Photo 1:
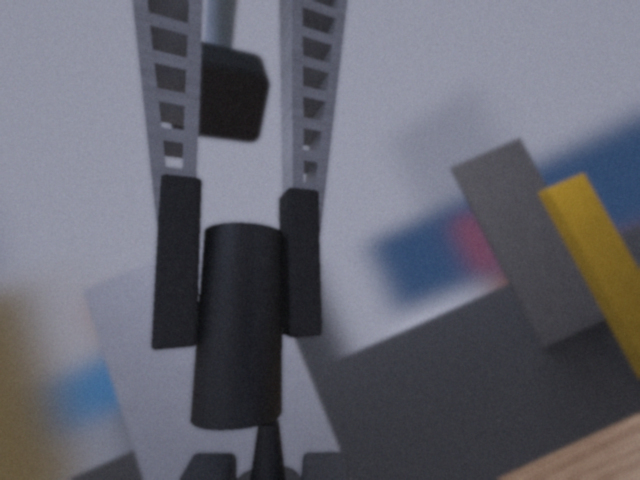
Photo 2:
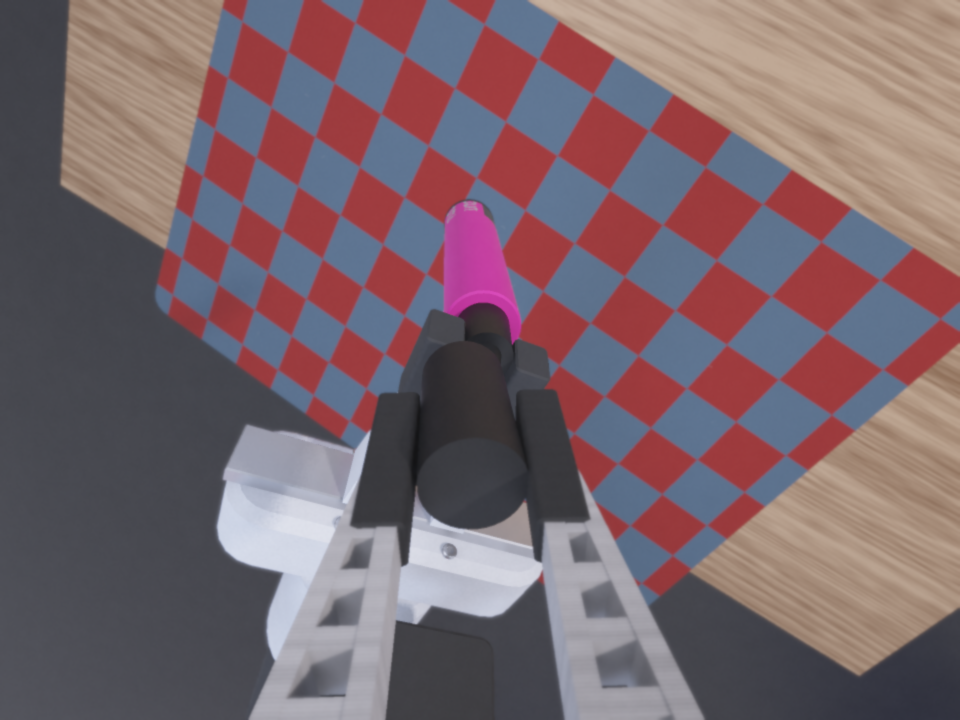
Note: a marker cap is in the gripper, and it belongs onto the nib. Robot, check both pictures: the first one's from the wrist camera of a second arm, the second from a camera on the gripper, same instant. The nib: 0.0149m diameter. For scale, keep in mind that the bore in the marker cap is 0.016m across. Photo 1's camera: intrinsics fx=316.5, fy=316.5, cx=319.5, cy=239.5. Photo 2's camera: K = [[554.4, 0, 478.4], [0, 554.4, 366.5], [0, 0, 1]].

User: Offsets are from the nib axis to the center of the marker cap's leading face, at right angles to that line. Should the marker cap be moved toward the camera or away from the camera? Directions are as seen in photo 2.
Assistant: away from the camera

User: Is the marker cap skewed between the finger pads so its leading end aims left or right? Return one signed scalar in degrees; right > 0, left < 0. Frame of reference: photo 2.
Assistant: -2

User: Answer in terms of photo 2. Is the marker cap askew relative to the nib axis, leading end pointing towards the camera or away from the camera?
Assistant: Away

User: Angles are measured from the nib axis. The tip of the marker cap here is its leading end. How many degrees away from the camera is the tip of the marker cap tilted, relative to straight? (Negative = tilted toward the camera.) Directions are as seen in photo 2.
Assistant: 4°

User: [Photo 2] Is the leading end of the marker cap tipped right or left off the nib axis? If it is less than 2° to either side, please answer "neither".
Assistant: neither
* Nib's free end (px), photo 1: (268, 422)
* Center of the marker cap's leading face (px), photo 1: (237, 416)
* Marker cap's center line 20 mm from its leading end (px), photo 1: (241, 316)
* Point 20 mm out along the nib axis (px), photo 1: (270, 322)
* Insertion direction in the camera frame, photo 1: [0.01, 0.98, -0.18]
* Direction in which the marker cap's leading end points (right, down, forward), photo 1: [0.02, 0.97, -0.26]
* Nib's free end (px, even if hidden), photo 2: (489, 379)
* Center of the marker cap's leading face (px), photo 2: (462, 377)
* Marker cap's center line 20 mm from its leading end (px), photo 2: (467, 424)
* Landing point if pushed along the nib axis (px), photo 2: (462, 374)
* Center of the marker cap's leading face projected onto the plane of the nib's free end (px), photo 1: (237, 424)
